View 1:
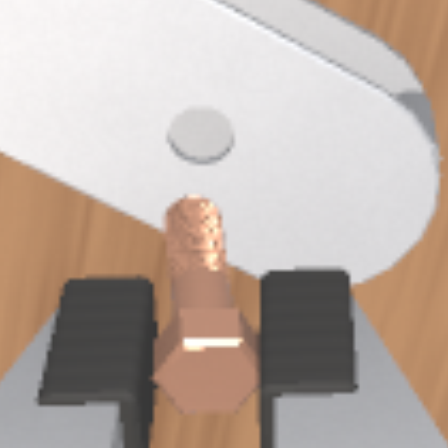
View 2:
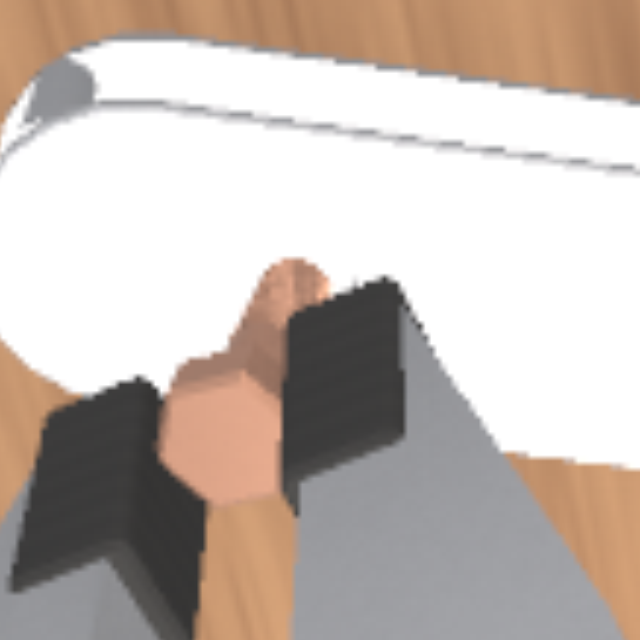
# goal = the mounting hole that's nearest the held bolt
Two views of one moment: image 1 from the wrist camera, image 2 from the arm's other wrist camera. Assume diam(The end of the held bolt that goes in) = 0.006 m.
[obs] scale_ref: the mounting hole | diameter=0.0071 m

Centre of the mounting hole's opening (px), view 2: (313, 277)
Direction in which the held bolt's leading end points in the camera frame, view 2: [0.11, -0.39, 0.92]
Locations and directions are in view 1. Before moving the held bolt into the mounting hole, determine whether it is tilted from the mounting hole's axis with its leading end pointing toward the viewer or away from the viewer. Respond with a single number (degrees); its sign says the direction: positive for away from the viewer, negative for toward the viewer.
-6
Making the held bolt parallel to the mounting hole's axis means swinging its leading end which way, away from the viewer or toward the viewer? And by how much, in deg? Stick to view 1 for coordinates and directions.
Away, 6°
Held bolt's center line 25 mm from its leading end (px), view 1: (210, 378)
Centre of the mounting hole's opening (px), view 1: (201, 136)
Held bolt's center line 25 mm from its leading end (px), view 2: (227, 443)
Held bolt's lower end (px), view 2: (295, 291)
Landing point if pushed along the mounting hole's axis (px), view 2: (300, 231)
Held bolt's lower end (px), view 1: (192, 217)
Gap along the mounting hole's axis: 10.3 mm
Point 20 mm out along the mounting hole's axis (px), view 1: (192, 228)
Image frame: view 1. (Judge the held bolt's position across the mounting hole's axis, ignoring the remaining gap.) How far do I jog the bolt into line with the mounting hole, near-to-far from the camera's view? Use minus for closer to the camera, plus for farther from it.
-4.4 mm
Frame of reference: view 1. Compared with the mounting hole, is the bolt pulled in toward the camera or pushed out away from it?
Pushed out
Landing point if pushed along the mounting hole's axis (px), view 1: (196, 170)
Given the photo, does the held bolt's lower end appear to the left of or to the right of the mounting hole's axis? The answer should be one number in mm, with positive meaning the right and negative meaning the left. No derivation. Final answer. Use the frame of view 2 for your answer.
-1.3
